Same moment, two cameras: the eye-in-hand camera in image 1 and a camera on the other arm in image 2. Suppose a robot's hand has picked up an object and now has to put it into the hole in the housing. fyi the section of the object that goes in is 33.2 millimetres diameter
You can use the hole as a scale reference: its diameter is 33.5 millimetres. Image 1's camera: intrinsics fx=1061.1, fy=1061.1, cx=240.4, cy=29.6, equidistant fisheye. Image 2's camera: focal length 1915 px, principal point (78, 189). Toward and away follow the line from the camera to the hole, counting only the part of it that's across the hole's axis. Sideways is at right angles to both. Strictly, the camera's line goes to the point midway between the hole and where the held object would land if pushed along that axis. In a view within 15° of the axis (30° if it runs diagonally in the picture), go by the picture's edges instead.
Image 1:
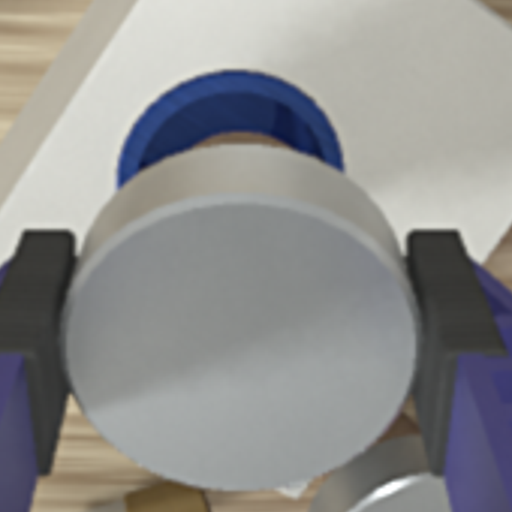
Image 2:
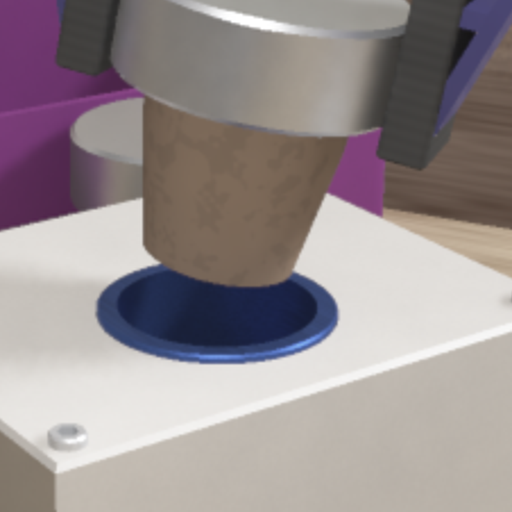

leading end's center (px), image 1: (240, 203)
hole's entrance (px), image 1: (232, 183)
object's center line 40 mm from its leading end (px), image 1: (240, 334)
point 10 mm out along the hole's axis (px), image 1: (242, 205)
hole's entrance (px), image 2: (216, 304)
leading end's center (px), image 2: (217, 253)
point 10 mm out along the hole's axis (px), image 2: (217, 248)
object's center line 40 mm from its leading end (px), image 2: (265, 21)
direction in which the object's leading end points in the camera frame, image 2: [-0.16, 0.92, 0.35]
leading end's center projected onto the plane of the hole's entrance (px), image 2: (216, 304)
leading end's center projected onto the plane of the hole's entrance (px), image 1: (232, 183)

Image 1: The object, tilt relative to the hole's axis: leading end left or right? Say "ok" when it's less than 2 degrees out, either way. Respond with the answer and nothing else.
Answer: right

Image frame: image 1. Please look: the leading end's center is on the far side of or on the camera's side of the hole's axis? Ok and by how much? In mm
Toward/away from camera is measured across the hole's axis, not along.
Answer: camera's side, 0.1 mm
